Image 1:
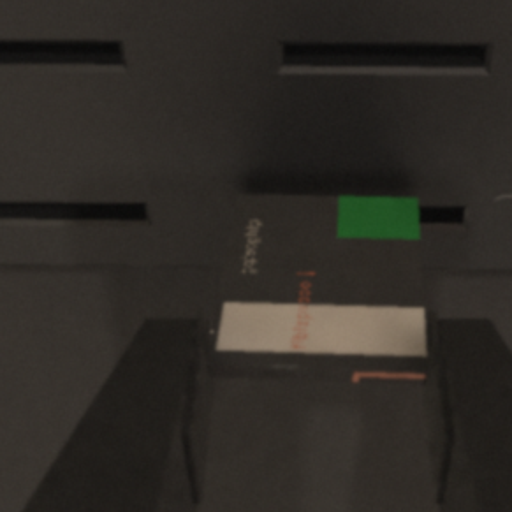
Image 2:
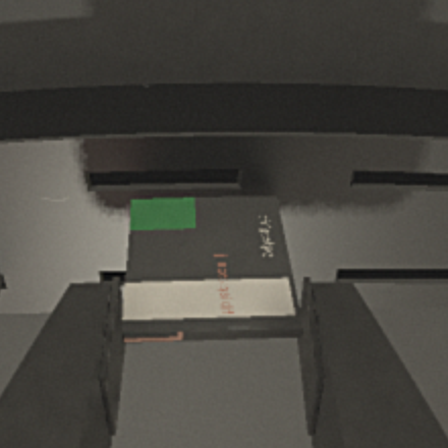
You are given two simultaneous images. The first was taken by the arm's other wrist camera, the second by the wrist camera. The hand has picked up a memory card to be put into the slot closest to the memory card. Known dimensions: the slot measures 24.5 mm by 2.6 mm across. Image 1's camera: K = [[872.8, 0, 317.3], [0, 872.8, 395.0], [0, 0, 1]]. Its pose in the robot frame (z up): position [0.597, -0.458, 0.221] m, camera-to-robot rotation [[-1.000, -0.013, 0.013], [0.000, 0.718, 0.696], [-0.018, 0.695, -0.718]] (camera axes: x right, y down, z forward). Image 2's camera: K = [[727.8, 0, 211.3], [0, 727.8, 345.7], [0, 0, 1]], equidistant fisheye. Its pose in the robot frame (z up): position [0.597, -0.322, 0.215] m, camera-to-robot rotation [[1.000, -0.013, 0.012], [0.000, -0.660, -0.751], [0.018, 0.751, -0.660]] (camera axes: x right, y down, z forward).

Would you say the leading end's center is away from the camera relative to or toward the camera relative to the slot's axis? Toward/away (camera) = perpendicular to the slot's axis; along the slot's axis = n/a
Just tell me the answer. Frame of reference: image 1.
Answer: Toward
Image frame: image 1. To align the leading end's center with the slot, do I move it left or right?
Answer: Right
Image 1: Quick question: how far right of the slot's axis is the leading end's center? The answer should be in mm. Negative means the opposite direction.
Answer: -7
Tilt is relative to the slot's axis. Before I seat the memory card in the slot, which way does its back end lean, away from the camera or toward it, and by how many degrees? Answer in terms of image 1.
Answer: Away from the camera, by 4 degrees.
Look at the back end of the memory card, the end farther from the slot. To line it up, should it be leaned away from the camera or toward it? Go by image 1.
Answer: Toward it
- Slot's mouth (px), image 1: [375, 217]
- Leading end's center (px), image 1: [327, 201]
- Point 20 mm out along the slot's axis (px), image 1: [380, 307]
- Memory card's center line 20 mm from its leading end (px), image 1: [321, 301]
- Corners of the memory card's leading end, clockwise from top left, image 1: [237, 192], [417, 197], [416, 210], [238, 205]
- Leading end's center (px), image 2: [204, 202]
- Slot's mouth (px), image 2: [163, 179]
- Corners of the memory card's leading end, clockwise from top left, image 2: [131, 199], [276, 195], [275, 205], [132, 209]
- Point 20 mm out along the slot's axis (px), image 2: [159, 260]
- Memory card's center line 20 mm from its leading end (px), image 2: [209, 278]
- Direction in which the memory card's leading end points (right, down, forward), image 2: [-0.04, -0.70, 0.71]
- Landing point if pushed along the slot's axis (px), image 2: [204, 195]
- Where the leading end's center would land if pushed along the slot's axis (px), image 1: [327, 194]
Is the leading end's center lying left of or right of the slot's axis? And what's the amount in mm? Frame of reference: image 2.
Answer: 7 mm right
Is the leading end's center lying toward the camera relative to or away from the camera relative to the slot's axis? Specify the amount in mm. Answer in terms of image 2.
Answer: 3 mm away
